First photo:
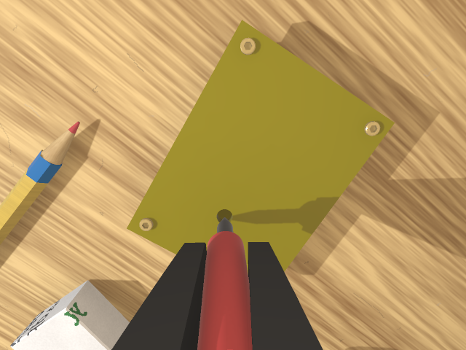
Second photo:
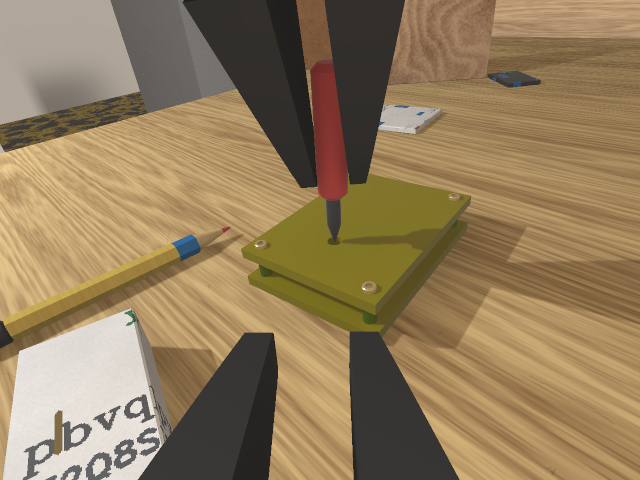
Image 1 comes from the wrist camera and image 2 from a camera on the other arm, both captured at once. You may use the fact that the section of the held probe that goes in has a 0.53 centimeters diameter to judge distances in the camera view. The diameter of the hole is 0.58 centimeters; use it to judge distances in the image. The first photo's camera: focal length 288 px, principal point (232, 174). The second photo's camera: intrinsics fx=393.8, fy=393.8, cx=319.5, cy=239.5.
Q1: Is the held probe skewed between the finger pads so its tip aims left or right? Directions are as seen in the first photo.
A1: left

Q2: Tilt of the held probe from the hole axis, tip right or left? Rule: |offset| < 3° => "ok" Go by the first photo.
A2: ok

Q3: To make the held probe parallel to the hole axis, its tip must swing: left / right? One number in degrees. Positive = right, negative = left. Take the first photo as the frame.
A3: 2

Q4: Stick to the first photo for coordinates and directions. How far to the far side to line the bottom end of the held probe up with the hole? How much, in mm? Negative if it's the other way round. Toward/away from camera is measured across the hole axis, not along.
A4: -1
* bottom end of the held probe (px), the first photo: (224, 218)
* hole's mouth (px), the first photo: (224, 216)
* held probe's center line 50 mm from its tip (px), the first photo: (227, 323)
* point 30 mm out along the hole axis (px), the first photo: (221, 262)
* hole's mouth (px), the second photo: (334, 240)
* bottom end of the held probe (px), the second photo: (334, 241)
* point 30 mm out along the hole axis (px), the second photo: (328, 167)
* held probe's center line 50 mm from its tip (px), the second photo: (329, 107)
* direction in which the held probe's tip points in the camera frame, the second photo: [0.05, 0.83, 0.55]
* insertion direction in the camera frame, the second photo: [0.09, 0.83, 0.55]
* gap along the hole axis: 0 mm
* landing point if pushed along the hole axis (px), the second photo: (334, 241)
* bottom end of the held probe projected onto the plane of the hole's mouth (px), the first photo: (224, 218)
